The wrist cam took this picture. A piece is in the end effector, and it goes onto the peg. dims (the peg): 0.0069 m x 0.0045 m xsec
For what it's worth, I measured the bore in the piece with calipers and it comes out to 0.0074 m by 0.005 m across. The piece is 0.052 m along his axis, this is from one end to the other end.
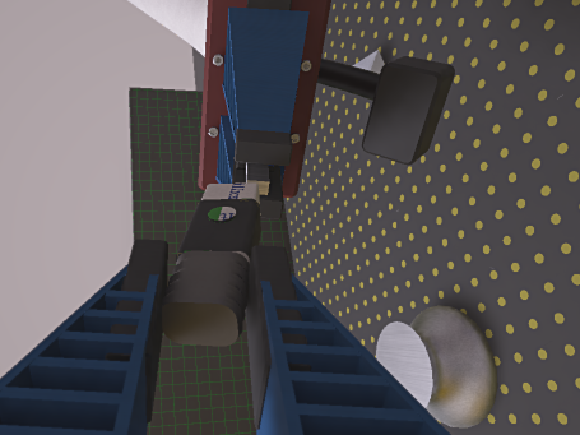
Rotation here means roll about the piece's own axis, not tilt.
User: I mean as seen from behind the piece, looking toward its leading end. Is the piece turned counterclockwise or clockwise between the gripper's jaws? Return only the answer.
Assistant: Counterclockwise
